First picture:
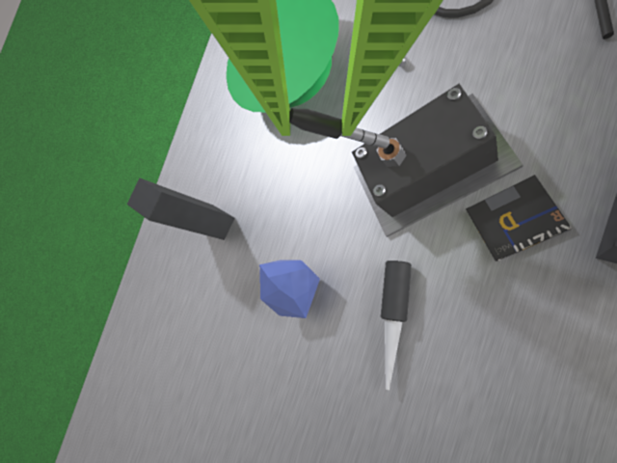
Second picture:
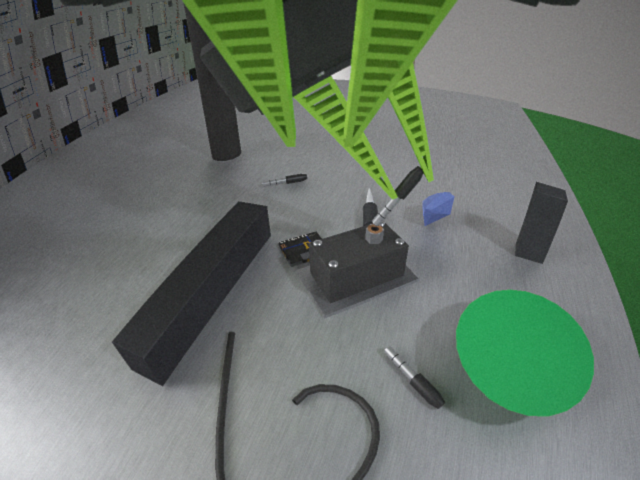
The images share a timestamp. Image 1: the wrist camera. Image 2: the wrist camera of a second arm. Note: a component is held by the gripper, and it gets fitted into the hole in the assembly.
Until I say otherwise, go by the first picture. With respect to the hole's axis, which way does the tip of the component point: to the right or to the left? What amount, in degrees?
Right, 34°
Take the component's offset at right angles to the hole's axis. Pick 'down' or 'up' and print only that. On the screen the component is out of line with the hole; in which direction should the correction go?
down
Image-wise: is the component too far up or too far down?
Too far up
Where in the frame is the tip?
(386, 143)
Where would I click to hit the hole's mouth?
(388, 149)
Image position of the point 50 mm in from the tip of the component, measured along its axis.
(301, 118)
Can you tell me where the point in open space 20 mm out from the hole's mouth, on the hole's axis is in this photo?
(376, 132)
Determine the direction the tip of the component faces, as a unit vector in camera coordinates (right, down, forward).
[0.88, 0.11, 0.46]
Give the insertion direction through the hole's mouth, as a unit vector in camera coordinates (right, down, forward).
[0.47, 0.20, 0.86]
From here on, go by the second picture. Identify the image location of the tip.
(374, 223)
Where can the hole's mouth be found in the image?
(375, 228)
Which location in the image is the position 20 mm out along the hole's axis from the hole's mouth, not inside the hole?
(376, 206)
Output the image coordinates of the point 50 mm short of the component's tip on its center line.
(416, 174)
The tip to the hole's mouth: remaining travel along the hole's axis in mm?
5.3 mm
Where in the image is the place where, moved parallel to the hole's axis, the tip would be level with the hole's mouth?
(374, 229)
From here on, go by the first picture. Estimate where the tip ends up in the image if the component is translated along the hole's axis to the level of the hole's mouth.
(389, 147)
